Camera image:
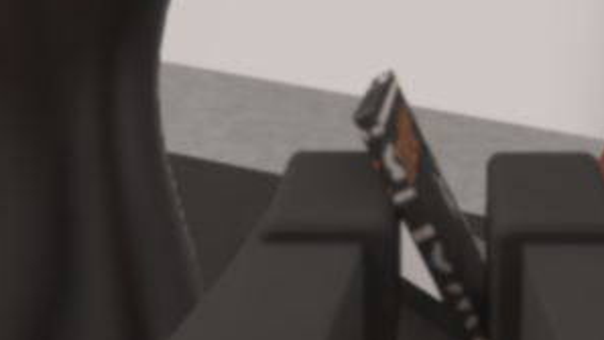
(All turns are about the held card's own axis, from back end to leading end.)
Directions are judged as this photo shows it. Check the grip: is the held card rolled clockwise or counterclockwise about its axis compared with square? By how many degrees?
Counterclockwise, 26°
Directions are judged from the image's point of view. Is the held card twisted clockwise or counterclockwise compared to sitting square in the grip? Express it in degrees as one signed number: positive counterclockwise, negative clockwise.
26
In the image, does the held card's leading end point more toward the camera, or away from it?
Away
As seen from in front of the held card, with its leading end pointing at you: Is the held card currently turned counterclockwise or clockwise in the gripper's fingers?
Clockwise
